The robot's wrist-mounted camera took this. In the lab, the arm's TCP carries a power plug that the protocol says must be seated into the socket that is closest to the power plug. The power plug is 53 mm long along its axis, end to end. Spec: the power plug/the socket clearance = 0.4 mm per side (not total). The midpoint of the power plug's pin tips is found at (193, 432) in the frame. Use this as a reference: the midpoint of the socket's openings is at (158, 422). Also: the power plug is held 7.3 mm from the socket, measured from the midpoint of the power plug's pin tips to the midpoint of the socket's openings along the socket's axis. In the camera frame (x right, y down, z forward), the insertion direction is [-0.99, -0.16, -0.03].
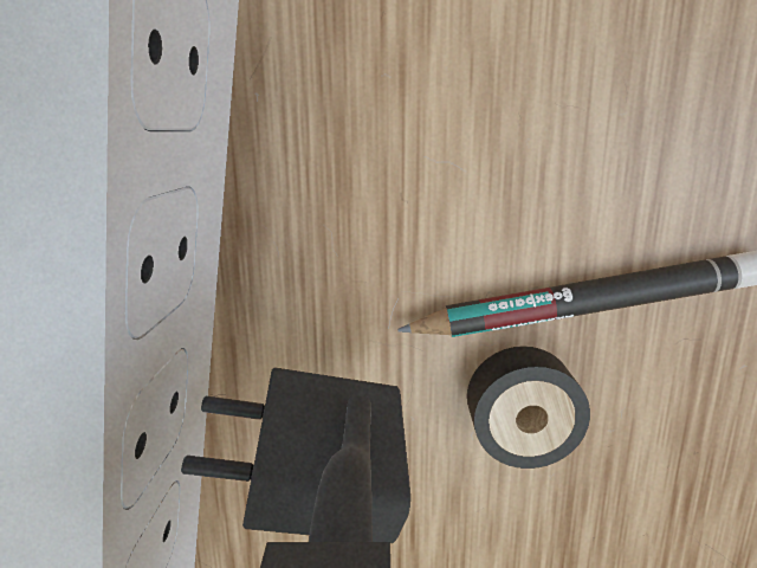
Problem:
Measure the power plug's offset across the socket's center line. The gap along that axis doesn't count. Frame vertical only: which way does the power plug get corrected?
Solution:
Toward the top
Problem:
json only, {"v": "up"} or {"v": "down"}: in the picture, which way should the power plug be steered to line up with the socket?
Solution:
{"v": "up"}
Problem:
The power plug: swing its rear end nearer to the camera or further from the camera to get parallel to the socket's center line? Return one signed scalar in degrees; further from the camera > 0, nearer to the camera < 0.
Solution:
-8
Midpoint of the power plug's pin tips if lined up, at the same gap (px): (188, 427)
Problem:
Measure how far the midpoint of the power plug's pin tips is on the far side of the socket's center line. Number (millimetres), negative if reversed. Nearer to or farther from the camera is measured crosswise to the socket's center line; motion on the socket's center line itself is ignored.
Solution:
5.1
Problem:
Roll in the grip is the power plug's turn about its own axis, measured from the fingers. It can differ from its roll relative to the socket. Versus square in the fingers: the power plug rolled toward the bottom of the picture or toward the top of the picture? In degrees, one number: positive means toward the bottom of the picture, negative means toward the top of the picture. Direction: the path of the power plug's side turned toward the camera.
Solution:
18
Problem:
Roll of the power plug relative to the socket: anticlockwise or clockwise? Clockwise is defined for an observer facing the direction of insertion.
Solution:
Anticlockwise
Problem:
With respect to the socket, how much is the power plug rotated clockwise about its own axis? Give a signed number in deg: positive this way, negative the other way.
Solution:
-17
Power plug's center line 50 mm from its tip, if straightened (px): (388, 461)
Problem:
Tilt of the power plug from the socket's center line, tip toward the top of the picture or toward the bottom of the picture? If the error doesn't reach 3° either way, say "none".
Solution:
none
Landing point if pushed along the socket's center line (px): (164, 427)
